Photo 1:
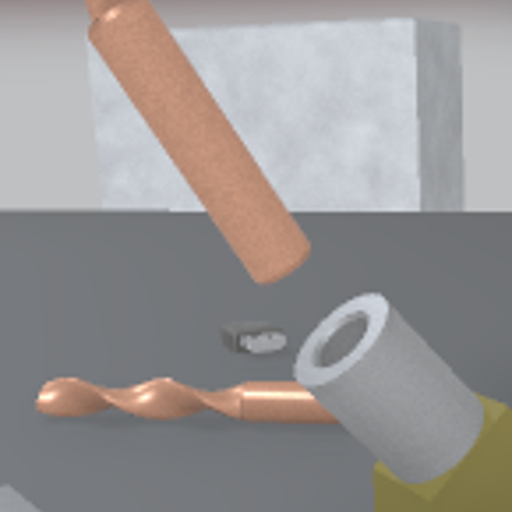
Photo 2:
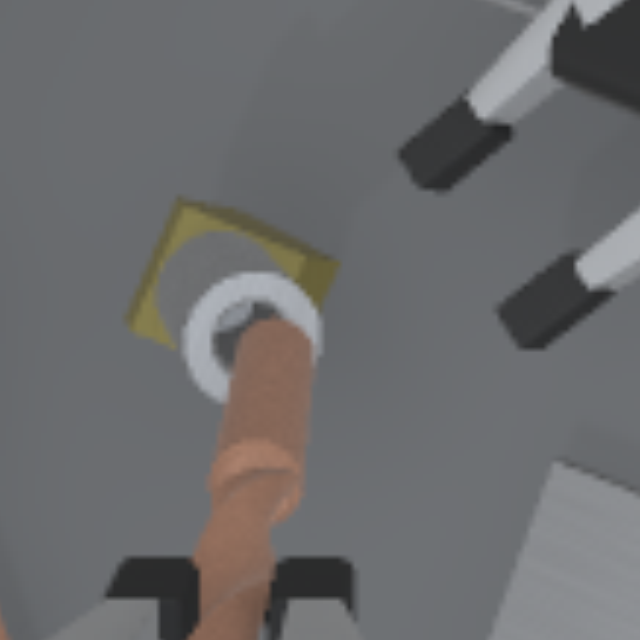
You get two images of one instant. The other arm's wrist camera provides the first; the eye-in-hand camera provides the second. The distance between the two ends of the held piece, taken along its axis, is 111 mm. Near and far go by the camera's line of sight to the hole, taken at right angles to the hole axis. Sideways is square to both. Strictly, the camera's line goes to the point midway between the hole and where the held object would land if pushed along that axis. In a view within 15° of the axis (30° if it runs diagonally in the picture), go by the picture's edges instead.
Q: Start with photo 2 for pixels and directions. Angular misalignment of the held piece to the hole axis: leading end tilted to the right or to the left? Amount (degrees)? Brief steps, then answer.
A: Leading end at (276, 353)
50 mm back along its center line: (255, 488)
If it were straight, that would be at (362, 466)
The difference has a component of 104.3 px to the left
At about 7.97 px/mm, that's 104.3 / 7.97 = 13.1 mm
Its back end leans asin(13.1 / 50) = 15° that way, so its leading end points to the right
Answer: 15° right

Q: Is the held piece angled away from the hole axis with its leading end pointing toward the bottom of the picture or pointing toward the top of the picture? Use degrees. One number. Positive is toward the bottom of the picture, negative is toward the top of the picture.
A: -3

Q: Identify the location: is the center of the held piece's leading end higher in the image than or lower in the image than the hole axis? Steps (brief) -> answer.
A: Leading end at (276, 353), hole at (253, 340)
Gap along the axis ≈ 18.0 mm
Pushed straight in, it lands at (252, 321)
Its miss has a component of 19.4 px toward the top of the picture
Scale that way ≈ 6.16 px/mm
Offset = 19.4 / 6.16 = 3.1 mm
Answer: higher
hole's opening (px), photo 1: (340, 339)
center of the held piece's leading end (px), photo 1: (287, 269)
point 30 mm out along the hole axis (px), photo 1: (228, 226)
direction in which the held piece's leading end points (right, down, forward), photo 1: [0.52, 0.79, 0.32]
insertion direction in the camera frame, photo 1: [0.60, 0.62, 0.51]
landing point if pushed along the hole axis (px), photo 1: (352, 335)
